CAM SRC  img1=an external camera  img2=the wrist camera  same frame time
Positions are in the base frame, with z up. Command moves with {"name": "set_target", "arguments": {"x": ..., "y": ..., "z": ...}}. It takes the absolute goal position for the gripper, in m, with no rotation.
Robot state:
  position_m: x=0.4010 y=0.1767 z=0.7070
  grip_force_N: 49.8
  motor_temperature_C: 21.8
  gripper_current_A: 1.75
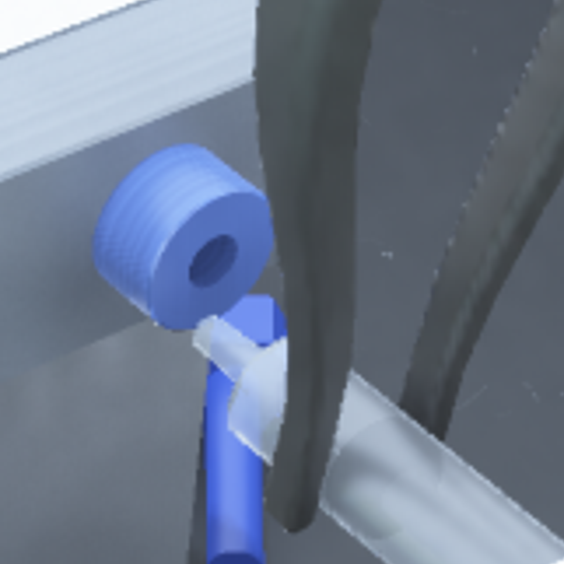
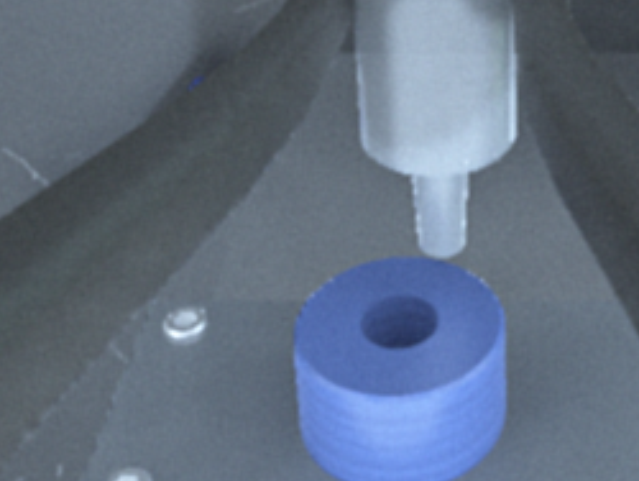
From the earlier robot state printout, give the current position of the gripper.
x=0.4010 y=0.1767 z=0.7070
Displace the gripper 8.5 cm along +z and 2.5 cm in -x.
{"name": "set_target", "arguments": {"x": 0.3760, "y": 0.1767, "z": 0.7920}}
